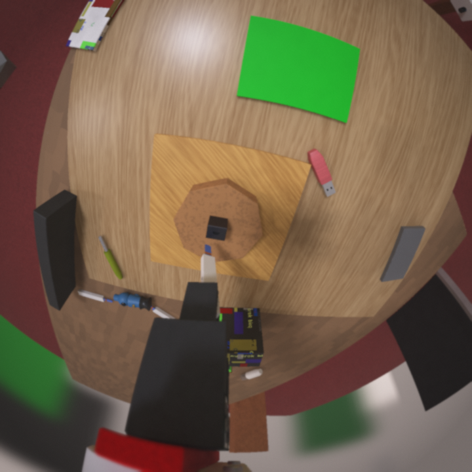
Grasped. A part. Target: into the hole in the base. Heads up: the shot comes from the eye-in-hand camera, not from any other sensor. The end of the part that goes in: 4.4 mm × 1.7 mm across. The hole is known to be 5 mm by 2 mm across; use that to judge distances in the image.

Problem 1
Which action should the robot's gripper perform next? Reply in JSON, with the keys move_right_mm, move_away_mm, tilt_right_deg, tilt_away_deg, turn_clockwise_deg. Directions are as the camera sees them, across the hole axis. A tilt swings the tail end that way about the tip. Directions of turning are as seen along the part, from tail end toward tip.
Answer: {"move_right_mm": 4.5, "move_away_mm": -7.4, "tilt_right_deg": -8, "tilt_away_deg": 0, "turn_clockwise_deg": -15}
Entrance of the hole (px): [216, 233]
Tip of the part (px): [207, 245]
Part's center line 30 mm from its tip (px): [208, 276]
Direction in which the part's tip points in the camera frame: [-0.13, -0.54, 0.83]
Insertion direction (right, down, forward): [0.00, -0.53, 0.85]
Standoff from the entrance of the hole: 4.8 mm
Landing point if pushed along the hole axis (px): [208, 241]
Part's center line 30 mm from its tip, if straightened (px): [201, 275]
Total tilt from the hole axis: 8 degrees
